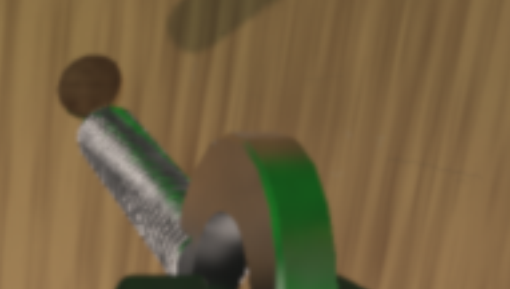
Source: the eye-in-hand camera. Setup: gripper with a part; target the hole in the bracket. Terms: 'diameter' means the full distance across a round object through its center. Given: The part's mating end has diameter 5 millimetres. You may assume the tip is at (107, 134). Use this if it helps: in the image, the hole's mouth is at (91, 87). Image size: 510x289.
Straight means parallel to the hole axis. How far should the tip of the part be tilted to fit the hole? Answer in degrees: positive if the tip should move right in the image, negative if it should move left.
+2.5°
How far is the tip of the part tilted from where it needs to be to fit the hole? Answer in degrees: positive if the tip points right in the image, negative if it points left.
-2.5°
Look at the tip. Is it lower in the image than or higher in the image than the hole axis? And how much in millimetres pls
lower, 1.6 mm
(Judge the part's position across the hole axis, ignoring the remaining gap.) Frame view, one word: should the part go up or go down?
up
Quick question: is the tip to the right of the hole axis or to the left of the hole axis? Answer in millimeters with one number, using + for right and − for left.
-0.1
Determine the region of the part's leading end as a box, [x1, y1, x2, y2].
[76, 105, 137, 162]
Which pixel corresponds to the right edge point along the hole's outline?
(125, 88)
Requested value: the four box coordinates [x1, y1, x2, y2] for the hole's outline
[57, 54, 125, 119]
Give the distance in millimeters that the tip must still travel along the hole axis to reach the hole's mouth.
9.1 mm
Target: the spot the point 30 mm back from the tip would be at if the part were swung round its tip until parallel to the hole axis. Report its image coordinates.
(191, 261)
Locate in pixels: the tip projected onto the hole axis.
(110, 114)
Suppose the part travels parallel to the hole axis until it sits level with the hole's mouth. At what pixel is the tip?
(88, 106)
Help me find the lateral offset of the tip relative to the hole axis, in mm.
1.6 mm
